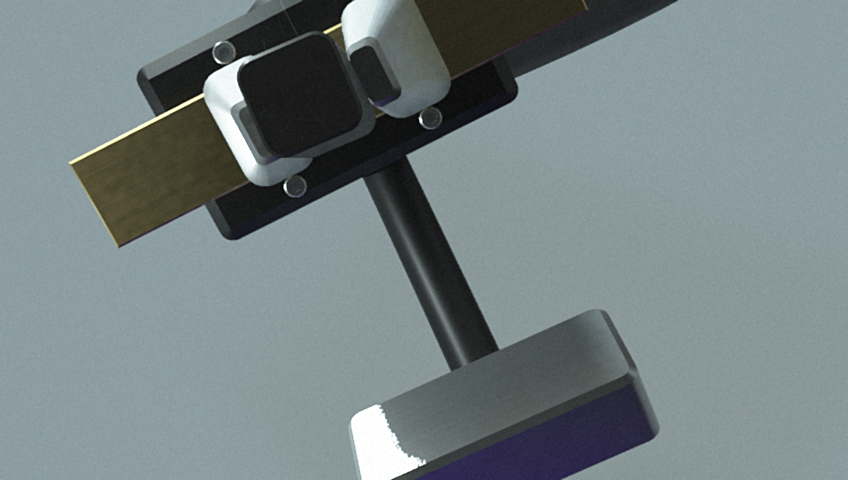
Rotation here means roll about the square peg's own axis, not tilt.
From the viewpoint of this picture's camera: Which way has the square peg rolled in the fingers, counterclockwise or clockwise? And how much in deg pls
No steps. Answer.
3.7° clockwise
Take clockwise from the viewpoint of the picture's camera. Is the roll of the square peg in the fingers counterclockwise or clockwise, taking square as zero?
Clockwise
